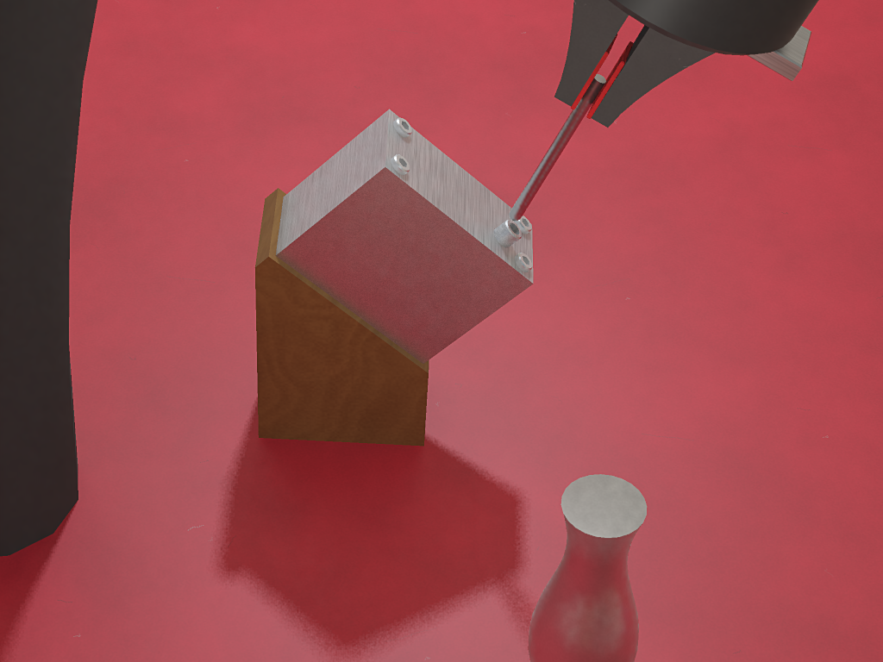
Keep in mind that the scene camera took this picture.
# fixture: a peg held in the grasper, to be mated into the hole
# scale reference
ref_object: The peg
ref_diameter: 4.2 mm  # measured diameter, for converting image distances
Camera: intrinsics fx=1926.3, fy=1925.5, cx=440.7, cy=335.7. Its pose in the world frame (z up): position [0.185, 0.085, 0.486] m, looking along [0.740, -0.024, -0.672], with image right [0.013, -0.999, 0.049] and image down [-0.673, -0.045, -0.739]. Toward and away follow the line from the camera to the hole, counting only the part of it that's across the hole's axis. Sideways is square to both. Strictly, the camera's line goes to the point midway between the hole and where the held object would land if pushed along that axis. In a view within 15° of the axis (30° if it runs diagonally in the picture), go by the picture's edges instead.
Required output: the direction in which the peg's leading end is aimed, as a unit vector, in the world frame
[0.01, 0.37, -0.93]
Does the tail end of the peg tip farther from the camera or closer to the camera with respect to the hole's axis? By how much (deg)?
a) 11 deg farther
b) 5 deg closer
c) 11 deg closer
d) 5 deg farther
c
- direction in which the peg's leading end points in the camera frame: [-0.41, 0.67, 0.62]
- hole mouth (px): (514, 228)
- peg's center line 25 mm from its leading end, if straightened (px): (569, 176)
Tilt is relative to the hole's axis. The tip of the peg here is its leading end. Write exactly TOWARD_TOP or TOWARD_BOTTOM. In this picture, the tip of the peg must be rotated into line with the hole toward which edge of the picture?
TOWARD_TOP
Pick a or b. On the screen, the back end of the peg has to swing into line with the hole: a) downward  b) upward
a
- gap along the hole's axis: 1.6 mm
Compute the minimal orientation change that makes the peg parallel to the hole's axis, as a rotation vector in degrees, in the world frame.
[20, 0, 0]
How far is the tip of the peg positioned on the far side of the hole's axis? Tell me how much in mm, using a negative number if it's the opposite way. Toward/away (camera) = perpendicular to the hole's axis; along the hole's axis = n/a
-0.2
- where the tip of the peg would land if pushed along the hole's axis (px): (509, 221)
